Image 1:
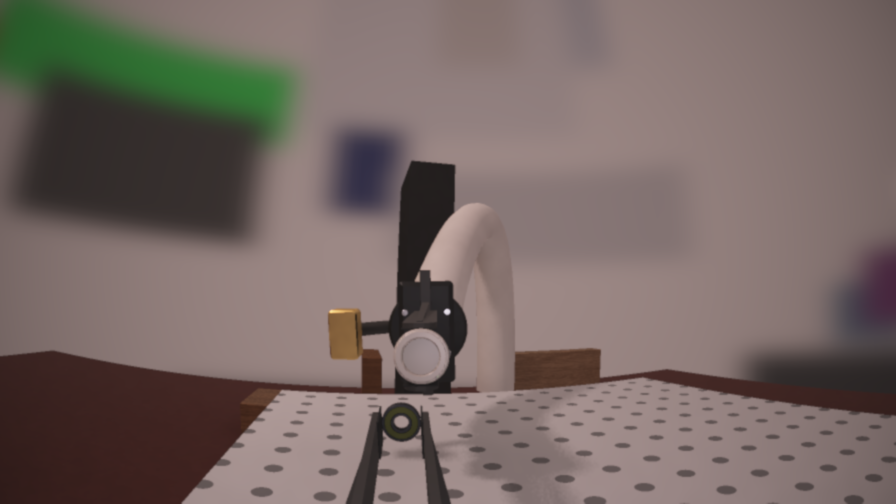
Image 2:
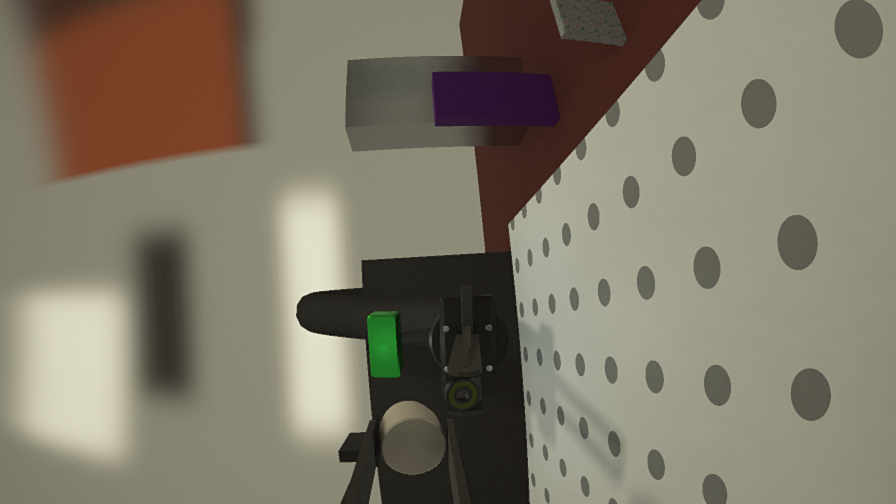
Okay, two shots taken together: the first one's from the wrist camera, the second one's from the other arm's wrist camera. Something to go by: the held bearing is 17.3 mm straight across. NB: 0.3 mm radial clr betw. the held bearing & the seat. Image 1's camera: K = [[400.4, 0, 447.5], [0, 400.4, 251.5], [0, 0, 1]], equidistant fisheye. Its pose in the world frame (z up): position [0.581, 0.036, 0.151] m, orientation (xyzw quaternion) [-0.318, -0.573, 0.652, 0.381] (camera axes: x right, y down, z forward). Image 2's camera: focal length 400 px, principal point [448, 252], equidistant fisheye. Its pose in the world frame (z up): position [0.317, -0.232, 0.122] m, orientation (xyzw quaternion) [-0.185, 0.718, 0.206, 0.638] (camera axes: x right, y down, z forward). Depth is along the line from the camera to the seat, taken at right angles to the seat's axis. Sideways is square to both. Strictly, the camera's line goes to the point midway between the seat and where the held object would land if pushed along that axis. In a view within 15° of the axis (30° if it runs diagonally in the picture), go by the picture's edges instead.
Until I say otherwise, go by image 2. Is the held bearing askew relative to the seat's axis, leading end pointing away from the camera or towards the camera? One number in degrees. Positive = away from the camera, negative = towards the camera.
-3.3
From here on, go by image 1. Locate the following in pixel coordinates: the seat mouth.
[420, 356]
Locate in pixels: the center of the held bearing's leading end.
[401, 420]
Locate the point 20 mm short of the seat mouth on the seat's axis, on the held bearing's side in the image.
[418, 357]
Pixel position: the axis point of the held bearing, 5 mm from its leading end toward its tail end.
[401, 422]
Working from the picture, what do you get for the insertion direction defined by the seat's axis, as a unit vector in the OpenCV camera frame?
[-0.02, 0.23, 0.97]
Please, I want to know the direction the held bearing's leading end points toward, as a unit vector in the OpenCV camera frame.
[-0.09, 0.24, 0.97]
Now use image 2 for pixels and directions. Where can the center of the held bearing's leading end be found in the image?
[463, 395]
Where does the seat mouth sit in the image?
[408, 424]
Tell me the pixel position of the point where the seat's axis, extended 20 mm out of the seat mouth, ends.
[404, 408]
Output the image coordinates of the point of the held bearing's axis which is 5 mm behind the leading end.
[460, 392]
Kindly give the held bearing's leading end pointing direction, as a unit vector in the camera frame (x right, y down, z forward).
[0.20, -0.06, -0.98]
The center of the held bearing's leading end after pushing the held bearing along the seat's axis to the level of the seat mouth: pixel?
[468, 402]
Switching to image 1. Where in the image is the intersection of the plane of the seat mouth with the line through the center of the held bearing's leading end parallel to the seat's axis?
[403, 416]
